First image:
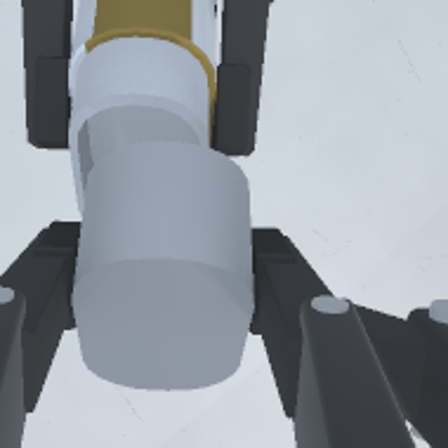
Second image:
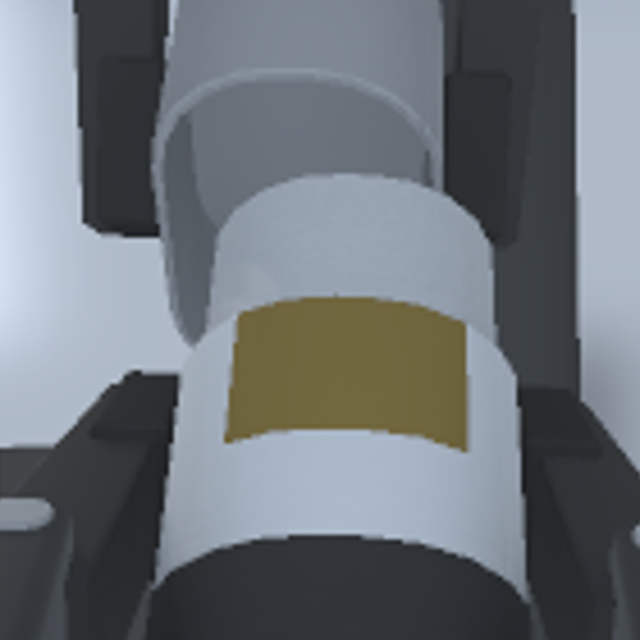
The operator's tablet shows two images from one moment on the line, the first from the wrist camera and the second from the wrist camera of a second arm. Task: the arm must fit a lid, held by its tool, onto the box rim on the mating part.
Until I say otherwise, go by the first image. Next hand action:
Shift the lid 5.7 mm left. Then guide it straight on.

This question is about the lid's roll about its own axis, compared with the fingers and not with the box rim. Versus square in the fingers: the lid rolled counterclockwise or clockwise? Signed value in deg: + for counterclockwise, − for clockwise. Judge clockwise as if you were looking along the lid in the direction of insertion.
0.0
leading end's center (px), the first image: (167, 226)
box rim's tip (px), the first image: (139, 178)
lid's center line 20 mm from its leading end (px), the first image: (162, 322)
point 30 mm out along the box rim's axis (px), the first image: (130, 313)
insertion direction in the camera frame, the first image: [0.01, -0.83, 0.56]
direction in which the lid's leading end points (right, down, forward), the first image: [0.02, -0.83, 0.56]
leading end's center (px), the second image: (298, 251)
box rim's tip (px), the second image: (350, 339)
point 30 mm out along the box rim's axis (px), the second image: (358, 130)
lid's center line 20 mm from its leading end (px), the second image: (309, 120)
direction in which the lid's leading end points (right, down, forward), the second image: [-0.03, 0.82, -0.57]
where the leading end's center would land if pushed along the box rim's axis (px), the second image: (292, 337)
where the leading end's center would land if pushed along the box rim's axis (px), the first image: (168, 179)

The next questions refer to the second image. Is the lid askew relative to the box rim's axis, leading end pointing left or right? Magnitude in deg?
left, 0.3 degrees
